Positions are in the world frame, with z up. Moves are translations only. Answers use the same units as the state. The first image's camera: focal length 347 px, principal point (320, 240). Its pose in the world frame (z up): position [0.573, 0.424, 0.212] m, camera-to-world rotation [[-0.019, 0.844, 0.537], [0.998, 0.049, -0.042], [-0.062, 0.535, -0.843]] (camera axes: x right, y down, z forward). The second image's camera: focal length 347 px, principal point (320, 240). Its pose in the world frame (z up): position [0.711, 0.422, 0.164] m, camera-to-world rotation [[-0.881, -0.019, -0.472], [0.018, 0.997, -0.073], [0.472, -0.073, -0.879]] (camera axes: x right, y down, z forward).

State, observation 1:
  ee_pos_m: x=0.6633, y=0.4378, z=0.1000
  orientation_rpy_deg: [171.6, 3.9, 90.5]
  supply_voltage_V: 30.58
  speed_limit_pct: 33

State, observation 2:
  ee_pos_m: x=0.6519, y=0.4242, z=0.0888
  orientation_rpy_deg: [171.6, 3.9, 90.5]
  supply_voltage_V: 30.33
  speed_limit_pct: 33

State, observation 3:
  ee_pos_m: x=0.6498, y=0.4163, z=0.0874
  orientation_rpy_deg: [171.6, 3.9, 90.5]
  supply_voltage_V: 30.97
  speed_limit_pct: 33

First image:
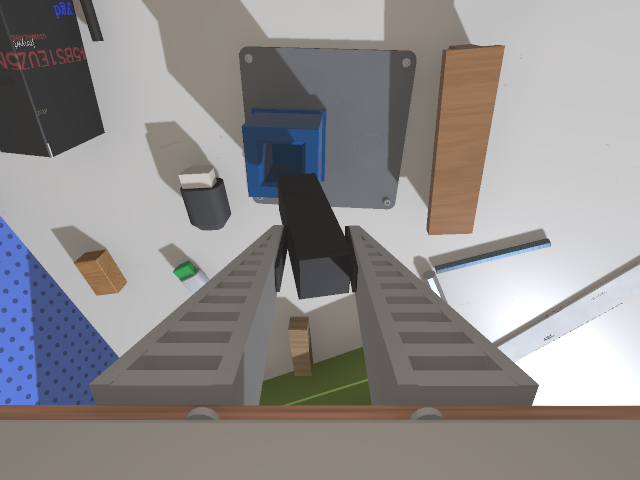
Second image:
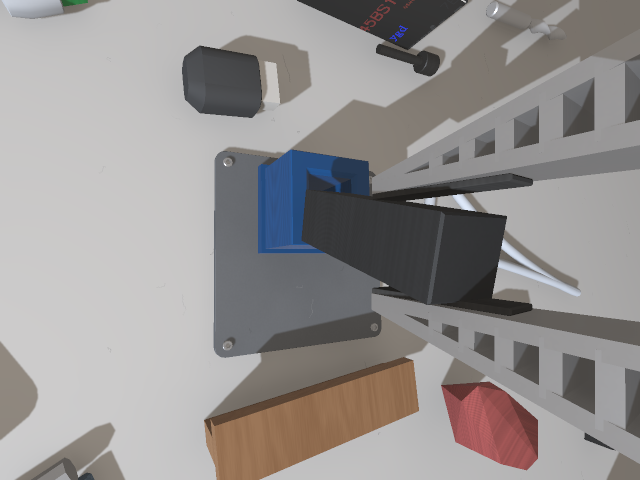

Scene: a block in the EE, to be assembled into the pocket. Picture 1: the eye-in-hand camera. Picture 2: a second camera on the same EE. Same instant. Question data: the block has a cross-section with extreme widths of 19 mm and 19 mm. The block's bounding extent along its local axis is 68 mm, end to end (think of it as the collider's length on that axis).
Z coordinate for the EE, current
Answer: 0.0874 m
